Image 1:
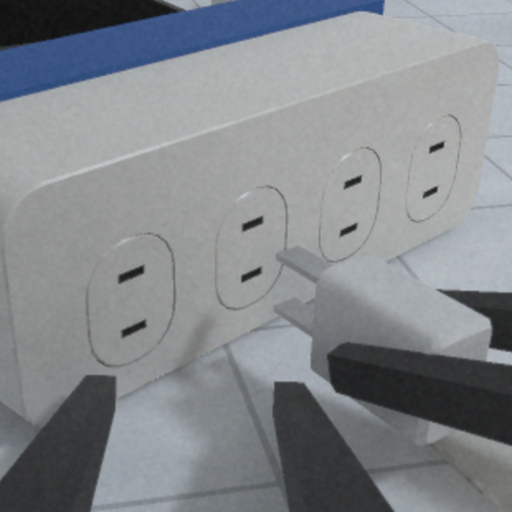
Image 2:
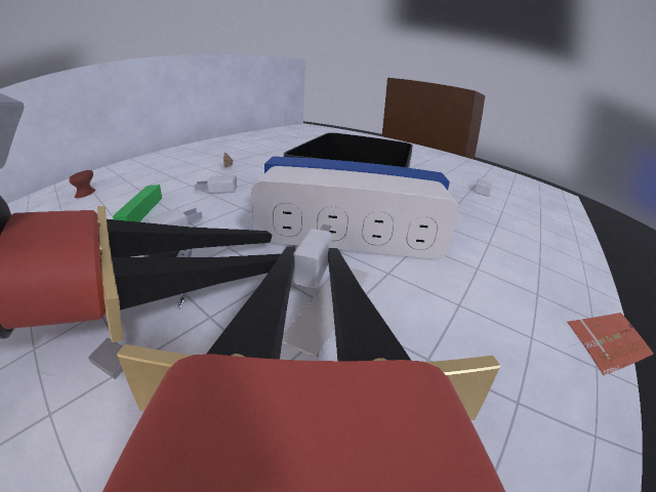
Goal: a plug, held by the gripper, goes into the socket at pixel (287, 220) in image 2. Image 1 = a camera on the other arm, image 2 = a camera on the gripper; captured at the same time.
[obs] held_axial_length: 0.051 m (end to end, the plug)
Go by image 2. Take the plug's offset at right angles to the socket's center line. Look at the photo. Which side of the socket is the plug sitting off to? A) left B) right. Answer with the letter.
B
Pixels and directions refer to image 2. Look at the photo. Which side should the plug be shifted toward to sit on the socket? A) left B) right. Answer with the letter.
A
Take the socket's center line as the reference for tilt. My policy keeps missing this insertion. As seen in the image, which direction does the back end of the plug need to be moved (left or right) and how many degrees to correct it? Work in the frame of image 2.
Right, 8 degrees
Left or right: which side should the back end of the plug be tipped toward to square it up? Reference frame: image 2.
Right
